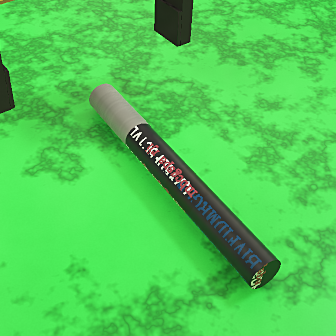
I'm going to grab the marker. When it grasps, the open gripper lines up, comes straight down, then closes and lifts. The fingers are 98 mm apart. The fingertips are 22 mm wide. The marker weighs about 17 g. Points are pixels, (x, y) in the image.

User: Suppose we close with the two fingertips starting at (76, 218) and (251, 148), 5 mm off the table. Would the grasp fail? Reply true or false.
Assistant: false
